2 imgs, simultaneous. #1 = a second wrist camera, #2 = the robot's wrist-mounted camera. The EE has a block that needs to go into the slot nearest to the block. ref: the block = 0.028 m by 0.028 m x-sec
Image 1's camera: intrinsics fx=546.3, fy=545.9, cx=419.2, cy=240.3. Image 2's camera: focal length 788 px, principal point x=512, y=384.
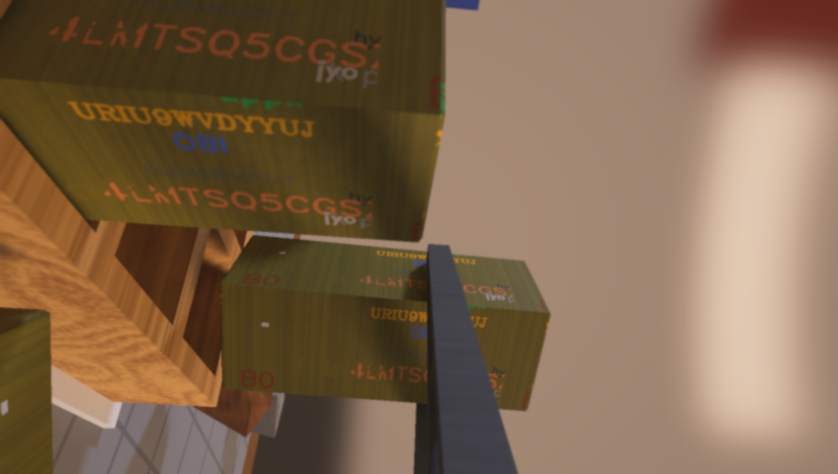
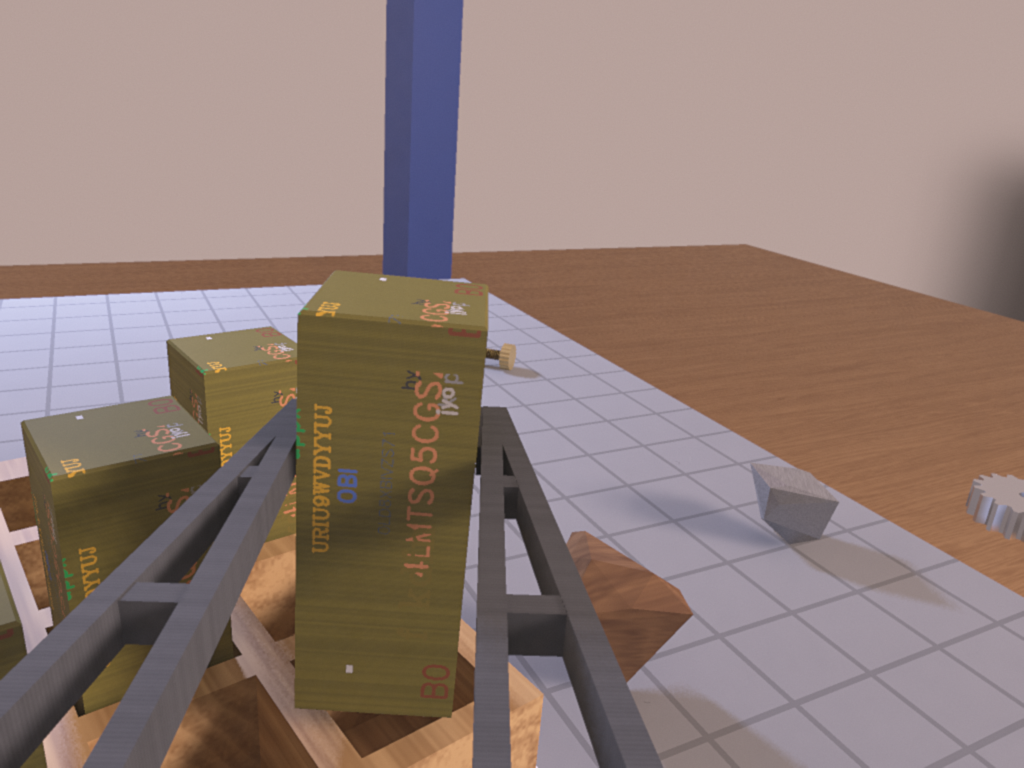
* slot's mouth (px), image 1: x=214, y=301
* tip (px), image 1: x=237, y=307
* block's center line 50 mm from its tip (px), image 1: x=435, y=324
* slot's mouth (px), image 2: x=392, y=675
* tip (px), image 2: x=383, y=662
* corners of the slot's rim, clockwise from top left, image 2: x=289, y=661, x=416, y=610, x=497, y=689, x=361, y=758
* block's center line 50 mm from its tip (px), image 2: x=396, y=429
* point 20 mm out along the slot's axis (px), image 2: x=394, y=593
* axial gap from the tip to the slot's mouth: 7.1 mm
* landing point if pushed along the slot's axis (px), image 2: x=382, y=691
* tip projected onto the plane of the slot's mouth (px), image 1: x=208, y=305
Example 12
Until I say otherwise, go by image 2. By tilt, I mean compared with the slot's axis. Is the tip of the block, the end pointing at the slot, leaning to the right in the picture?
No
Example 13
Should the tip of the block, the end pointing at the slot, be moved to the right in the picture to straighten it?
Yes
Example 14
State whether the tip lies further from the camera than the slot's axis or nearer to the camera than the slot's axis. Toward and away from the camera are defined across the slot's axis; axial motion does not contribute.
nearer
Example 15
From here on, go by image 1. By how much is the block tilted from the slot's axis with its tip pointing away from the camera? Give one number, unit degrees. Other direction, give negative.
-1
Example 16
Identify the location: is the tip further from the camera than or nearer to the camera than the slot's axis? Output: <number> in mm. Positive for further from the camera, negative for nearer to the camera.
-4.7
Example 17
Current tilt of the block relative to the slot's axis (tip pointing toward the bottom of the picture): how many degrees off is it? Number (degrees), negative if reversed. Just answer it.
-1
